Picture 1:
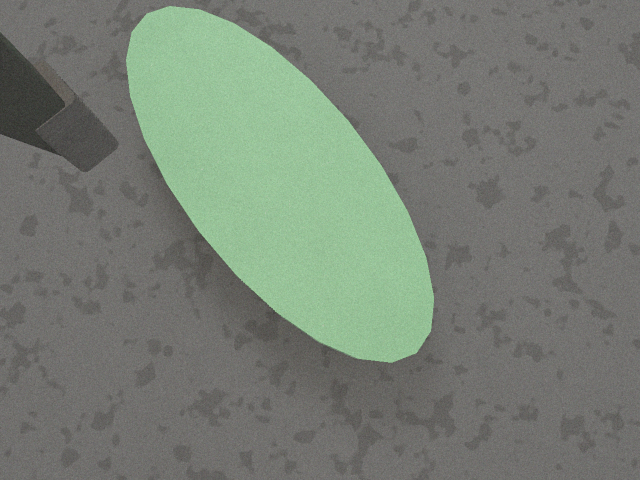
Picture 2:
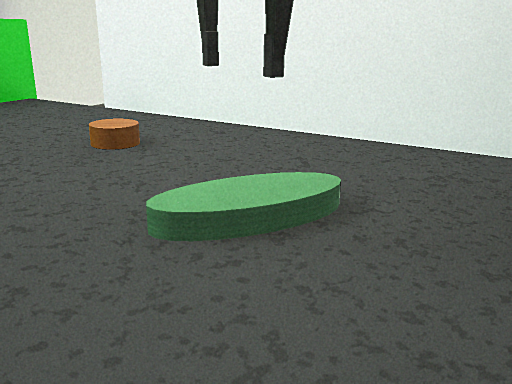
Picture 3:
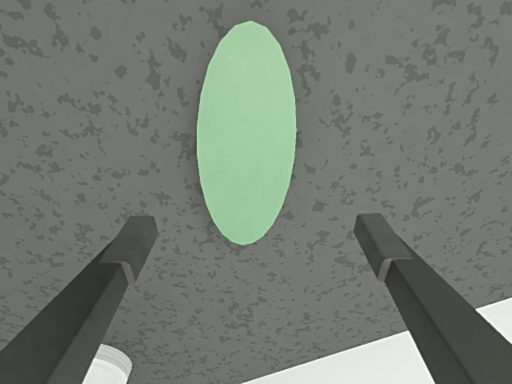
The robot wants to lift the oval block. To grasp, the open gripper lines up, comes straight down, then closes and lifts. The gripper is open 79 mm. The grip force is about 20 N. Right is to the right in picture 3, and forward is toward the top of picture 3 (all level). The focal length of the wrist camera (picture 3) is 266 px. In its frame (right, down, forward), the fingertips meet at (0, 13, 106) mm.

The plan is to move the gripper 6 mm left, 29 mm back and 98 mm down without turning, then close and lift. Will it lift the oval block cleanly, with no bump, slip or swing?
Yes.

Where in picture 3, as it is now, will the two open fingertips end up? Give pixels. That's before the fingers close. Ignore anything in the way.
(195, 178) and (297, 176)

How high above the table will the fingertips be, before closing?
11 mm

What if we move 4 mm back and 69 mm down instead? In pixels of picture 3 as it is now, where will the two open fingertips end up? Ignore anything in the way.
(192, 163) and (317, 161)

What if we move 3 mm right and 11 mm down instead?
(171, 210) and (353, 208)

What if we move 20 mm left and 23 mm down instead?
(129, 195) and (295, 193)

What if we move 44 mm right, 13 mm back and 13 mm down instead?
(264, 230) and (433, 228)
